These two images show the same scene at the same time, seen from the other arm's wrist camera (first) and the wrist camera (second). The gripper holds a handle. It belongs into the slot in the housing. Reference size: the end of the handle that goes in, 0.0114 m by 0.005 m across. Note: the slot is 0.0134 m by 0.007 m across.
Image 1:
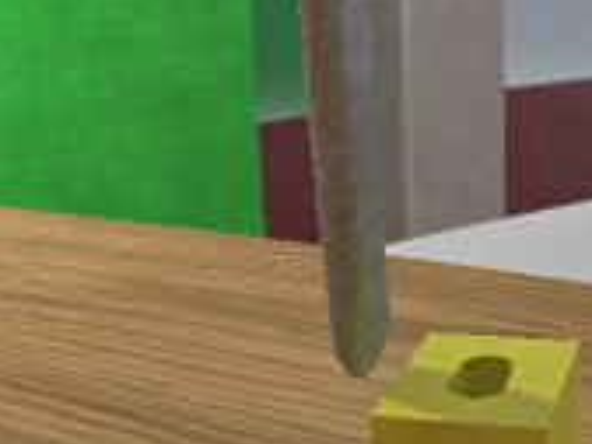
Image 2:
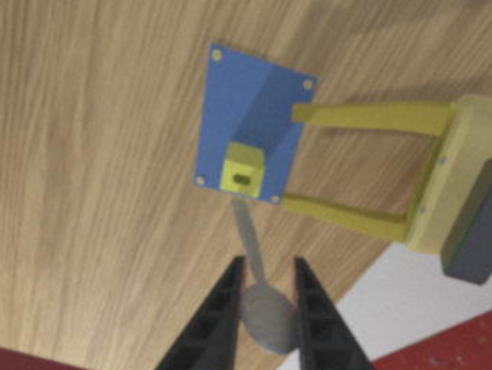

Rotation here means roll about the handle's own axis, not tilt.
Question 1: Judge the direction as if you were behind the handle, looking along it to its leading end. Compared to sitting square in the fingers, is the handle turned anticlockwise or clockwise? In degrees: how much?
16.8 degrees clockwise
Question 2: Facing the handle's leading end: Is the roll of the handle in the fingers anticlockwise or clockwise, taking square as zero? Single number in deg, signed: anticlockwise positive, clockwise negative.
+16.8
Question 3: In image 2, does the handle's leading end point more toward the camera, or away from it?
Away
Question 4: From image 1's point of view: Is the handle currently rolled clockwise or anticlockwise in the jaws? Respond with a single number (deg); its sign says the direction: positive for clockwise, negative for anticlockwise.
+16.8
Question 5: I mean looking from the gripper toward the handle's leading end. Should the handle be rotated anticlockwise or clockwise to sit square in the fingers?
Anticlockwise
